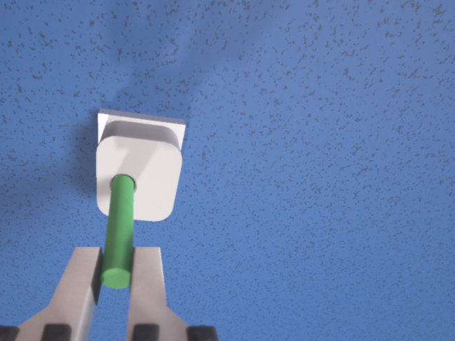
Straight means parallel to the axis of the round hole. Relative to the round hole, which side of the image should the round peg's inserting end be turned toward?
Right

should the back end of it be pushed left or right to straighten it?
left

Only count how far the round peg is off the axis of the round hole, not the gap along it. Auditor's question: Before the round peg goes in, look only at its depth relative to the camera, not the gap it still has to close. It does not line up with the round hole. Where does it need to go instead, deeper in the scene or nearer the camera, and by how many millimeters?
Deeper in the scene, 2 mm

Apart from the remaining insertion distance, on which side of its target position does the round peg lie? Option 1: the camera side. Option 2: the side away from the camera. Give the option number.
1

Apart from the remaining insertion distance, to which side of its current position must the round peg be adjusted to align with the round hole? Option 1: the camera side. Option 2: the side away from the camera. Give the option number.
2
